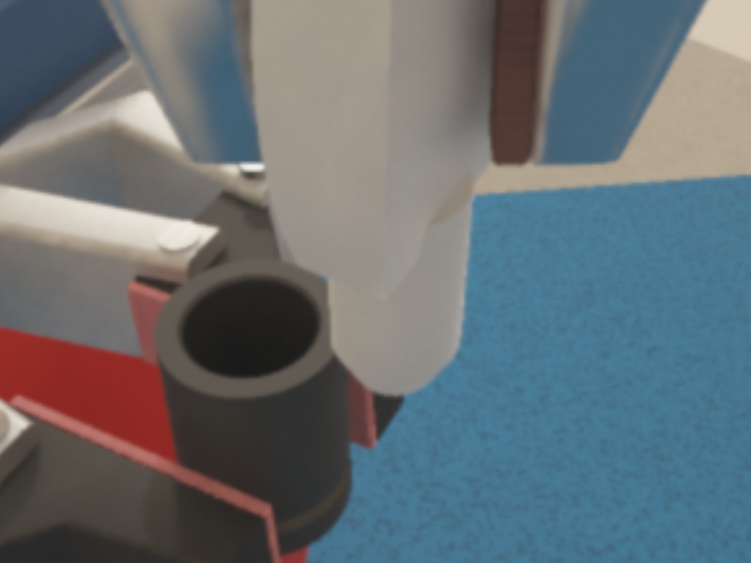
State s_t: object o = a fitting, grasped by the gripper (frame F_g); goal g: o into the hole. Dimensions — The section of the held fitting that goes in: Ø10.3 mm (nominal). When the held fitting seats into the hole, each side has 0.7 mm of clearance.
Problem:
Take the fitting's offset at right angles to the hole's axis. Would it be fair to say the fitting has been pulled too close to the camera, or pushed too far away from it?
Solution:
pulled

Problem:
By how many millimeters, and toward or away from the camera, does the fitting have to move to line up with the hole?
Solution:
8.1 mm away from the camera.

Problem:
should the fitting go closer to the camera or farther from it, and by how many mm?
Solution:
farther from the camera, 8.1 mm

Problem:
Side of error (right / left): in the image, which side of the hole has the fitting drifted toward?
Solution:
Right

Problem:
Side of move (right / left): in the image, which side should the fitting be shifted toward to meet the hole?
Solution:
Left

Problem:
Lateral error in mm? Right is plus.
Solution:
11.7 mm

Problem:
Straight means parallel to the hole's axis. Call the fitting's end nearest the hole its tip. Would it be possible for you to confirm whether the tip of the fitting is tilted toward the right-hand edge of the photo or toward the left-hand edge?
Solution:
It is tilted toward the left-hand edge.

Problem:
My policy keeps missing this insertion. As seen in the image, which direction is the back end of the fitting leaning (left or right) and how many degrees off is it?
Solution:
Right, 1.6 degrees

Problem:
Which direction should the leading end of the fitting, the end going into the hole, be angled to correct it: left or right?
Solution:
right
